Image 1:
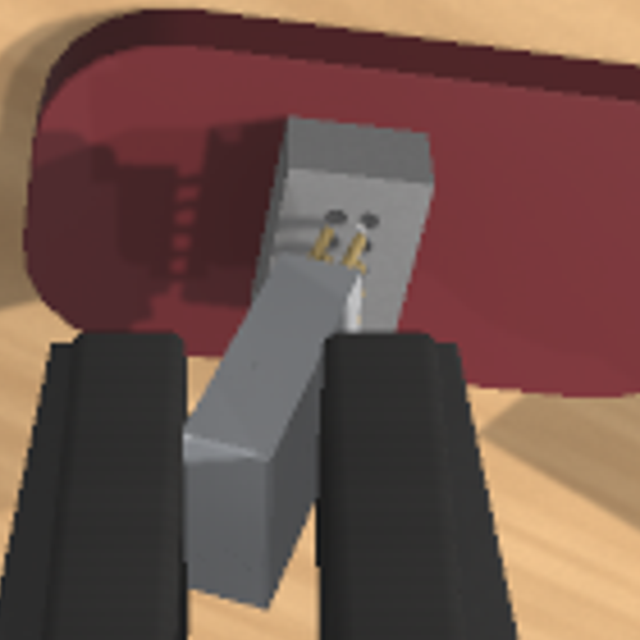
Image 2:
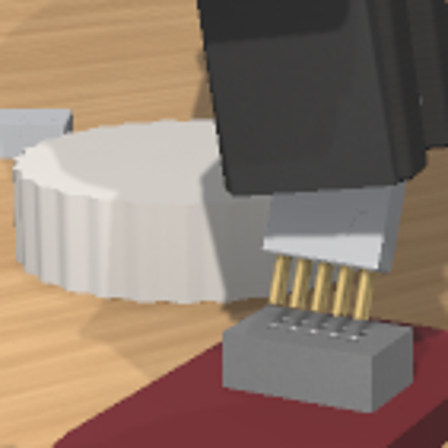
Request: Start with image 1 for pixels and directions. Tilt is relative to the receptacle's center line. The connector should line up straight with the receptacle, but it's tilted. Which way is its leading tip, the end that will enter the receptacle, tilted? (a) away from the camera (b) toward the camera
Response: a

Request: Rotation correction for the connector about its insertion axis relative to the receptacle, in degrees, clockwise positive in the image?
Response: +8.4

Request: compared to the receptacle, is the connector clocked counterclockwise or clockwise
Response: counterclockwise

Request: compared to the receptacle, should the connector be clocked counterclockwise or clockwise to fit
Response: clockwise

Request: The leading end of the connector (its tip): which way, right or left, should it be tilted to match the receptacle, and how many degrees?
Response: Left, 18.8°

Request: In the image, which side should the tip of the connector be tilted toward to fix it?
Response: Left
